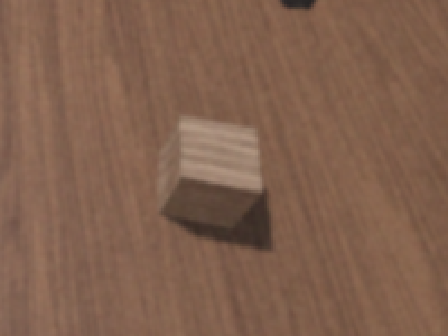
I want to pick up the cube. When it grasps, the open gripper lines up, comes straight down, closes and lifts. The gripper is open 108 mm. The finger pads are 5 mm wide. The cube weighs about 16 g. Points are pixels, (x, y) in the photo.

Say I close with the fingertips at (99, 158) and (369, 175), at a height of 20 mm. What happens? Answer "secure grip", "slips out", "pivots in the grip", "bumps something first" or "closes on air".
secure grip
